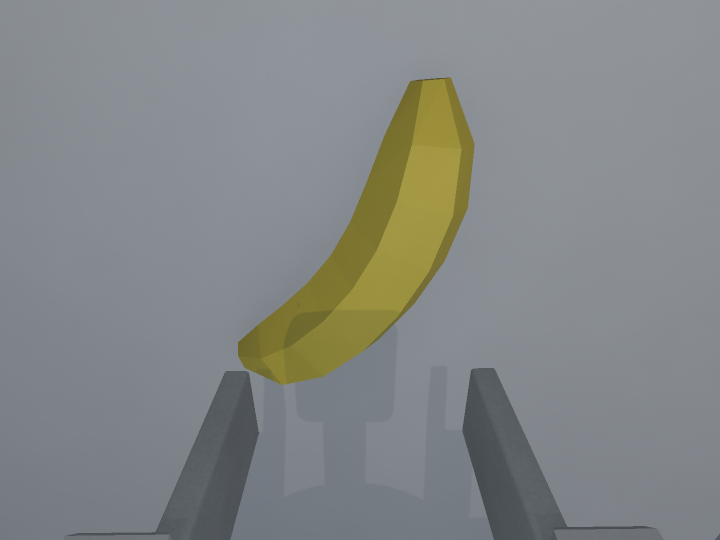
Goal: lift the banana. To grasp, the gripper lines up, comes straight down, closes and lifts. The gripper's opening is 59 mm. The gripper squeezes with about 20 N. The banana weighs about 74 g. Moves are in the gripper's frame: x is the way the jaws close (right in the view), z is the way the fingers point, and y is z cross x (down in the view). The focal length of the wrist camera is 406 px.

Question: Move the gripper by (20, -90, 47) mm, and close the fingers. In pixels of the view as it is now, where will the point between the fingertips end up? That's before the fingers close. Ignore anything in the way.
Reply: (426, 40)

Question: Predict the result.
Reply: It slips out as the fingers close.
